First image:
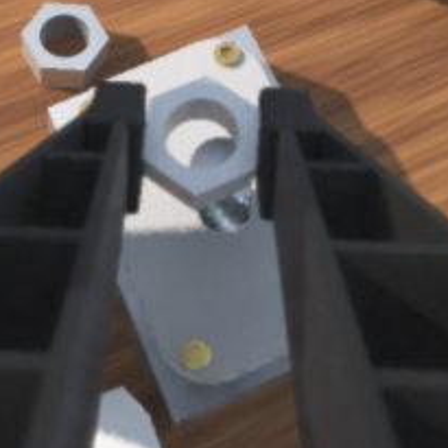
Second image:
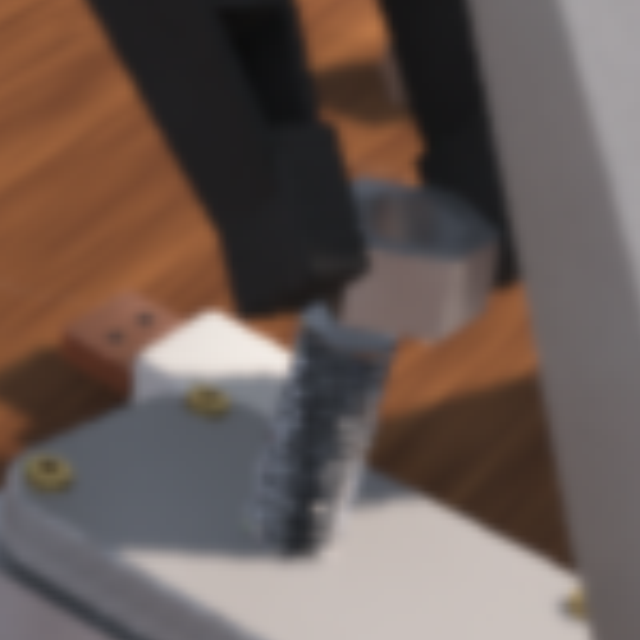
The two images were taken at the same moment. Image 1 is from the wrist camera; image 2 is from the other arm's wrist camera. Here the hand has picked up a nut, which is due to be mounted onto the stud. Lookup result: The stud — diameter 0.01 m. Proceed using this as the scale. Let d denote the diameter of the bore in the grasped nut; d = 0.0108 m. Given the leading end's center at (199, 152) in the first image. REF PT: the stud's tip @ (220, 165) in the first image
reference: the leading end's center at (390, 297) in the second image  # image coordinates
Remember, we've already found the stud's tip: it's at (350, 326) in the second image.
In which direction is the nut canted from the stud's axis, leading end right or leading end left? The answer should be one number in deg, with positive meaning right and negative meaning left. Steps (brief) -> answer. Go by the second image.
Leading end at (390, 297)
10 mm back along its center line: (410, 204)
If it were straight, that would be at (416, 204)
The difference has a component of 6.4 px left
At about 10.57 px/mm, that's 6.4 / 10.57 = 0.6 mm
Its back end leans asin(0.6 / 10) = 3° that way, so its leading end points right
Answer: 3
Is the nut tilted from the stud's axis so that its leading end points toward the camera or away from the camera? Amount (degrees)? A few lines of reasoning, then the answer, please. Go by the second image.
Leading end at (390, 297)
10 mm back along its center line: (410, 204)
If it were straight, that would be at (416, 204)
The difference has a component of 1.7 px toward the camera
At about 3.9 px/mm, that's 1.7 / 3.9 = 0.4 mm
Its back end leans asin(0.4 / 10) = 2° that way, so its leading end points away from the camera
Answer: 2° away
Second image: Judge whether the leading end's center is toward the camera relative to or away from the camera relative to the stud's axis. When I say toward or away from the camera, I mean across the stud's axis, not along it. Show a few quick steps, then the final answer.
The second image: leading end at (390, 297), stud at (350, 326)
The first image: leading end at (199, 152), stud at (220, 165)
Let g be the gap along the axis, d the offset away from the second image's camera, and s the offset to the right in the second image
s ≈ 2.9 mm
In the second image it looks 3.7 mm out along the axis: 0.91 g + 0.41 d = 3.7
In the first image it looks 2.1 mm out along the axis: 0.32 g - 0.68 d + 0.65 s = 2.1
Solving: g = 3.5 mm, d = 1.3 mm
Answer: away
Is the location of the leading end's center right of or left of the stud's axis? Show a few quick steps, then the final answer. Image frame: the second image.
Leading end at (390, 297), stud at (350, 326)
Gap along the axis ≈ 3.4 mm
Pushed straight on, it lands at (381, 329)
Its miss has a component of 29.9 px right
Scale that way ≈ 10.4 px/mm
Offset = 29.9 / 10.4 = 2.9 mm
Answer: right
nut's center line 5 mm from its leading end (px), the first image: (200, 141)
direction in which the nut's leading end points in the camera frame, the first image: [0.01, 0.41, 0.91]
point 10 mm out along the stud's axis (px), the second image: (376, 233)
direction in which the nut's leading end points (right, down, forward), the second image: [-0.16, 0.93, 0.34]
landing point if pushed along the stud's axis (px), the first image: (200, 160)
